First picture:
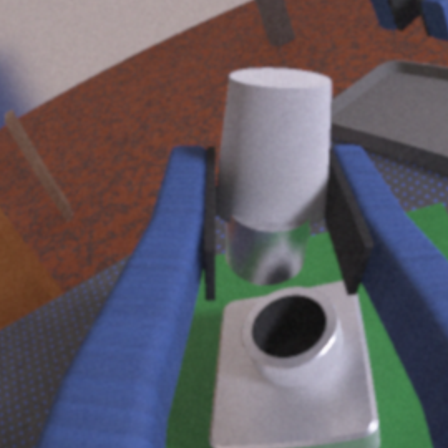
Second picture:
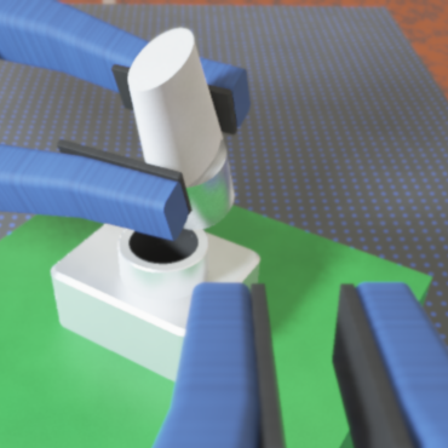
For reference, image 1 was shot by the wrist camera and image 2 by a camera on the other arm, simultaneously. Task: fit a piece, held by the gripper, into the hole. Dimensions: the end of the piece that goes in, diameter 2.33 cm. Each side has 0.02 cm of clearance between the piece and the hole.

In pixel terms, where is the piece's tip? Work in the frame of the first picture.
(264, 257)
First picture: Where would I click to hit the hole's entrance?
(288, 325)
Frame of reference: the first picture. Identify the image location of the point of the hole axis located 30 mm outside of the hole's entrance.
(263, 262)
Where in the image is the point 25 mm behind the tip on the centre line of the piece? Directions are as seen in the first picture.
(271, 189)
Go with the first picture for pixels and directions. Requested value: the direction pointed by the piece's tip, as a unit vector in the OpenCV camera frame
[0.00, 0.86, 0.51]
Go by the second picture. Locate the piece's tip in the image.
(197, 200)
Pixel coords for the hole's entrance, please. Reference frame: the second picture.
(163, 241)
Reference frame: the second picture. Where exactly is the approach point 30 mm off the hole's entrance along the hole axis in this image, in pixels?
(161, 164)
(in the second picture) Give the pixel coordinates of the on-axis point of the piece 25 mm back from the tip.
(183, 145)
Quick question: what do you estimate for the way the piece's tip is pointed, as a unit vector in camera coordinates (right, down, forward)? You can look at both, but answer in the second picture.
[0.14, 0.51, 0.85]
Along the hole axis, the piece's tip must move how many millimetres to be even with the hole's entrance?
19.8 mm
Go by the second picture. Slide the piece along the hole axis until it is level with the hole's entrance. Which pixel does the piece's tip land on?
(197, 250)
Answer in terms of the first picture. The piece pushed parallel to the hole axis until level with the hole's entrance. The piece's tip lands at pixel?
(280, 296)
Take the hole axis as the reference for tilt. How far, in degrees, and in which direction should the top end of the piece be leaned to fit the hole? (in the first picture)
19° to the left
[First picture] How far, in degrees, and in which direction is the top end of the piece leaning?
19° to the right
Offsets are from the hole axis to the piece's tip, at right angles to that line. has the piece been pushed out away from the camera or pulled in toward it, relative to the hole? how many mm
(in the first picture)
pushed out away from the camera, 12.0 mm
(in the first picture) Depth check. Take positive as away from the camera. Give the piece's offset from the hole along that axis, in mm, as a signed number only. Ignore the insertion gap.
+12.0
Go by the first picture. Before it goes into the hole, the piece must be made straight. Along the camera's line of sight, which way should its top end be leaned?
Away from the camera
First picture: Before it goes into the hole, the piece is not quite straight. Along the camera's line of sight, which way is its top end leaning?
Toward the camera
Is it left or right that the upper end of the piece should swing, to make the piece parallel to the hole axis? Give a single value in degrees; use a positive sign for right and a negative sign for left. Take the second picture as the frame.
10
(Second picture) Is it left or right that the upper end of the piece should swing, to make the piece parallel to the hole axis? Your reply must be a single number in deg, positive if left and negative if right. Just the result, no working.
-10
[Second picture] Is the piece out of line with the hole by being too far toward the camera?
Yes
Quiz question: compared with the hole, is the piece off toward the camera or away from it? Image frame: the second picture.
Toward it
